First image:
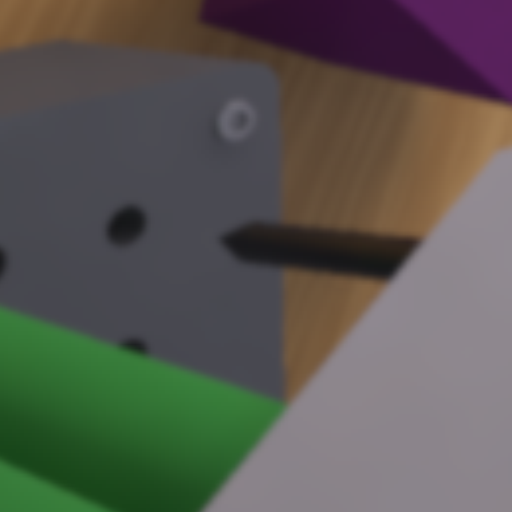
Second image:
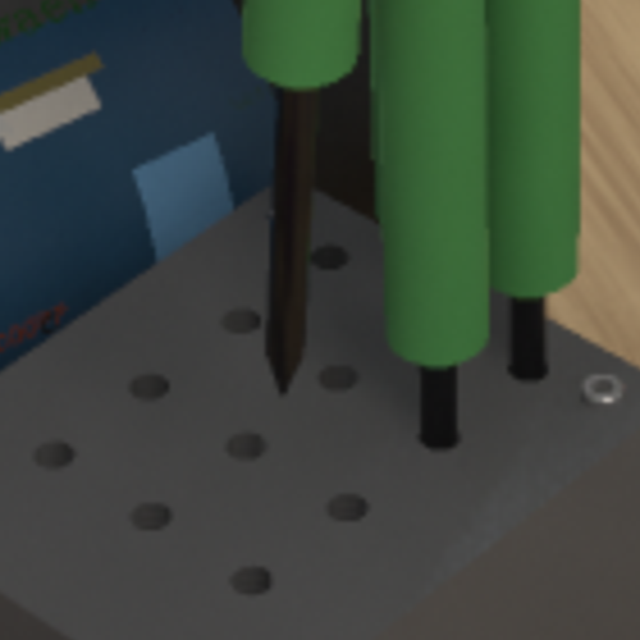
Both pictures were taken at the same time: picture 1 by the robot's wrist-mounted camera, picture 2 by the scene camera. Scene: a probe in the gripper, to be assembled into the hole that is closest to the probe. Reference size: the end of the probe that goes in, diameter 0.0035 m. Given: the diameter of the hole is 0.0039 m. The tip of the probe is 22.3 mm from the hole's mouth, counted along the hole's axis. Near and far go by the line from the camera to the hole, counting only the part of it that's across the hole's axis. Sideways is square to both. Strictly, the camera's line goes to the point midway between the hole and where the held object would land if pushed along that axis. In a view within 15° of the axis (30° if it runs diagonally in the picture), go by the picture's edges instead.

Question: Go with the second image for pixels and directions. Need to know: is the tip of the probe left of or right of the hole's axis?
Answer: right
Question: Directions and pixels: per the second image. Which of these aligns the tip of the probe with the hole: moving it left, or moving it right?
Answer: left
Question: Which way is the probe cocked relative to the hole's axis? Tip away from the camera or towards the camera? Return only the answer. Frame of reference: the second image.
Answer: away
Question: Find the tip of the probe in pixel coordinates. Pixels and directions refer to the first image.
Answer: (221, 238)
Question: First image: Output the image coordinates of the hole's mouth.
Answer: (126, 226)
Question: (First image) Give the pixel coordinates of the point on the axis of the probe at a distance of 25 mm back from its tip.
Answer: (380, 257)
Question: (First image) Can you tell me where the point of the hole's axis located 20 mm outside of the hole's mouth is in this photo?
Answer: (237, 253)
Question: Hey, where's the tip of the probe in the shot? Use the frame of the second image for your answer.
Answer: (282, 394)
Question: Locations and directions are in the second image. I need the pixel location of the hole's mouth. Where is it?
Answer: (252, 580)
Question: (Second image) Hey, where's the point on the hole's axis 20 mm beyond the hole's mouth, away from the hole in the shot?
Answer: (242, 417)
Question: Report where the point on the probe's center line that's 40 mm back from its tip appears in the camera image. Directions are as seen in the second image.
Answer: (300, 39)
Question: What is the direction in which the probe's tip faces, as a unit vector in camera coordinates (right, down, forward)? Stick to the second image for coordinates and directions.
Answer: [0.01, 0.78, 0.63]
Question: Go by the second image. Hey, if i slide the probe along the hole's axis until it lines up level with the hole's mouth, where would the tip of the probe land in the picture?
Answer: (291, 577)
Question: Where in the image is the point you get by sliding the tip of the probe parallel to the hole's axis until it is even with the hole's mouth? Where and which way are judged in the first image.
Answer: (98, 208)
